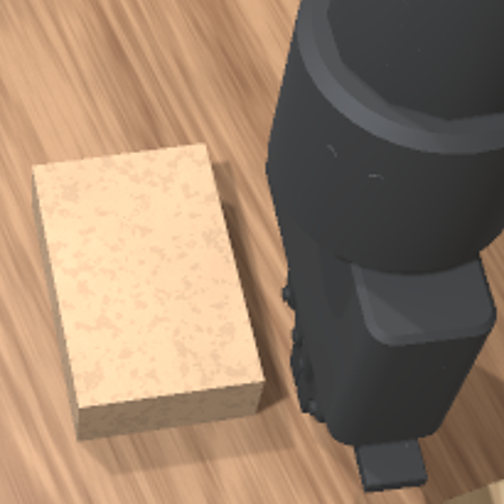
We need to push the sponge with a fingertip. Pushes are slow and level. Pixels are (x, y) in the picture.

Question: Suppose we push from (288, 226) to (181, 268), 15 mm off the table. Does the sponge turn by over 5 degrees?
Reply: No
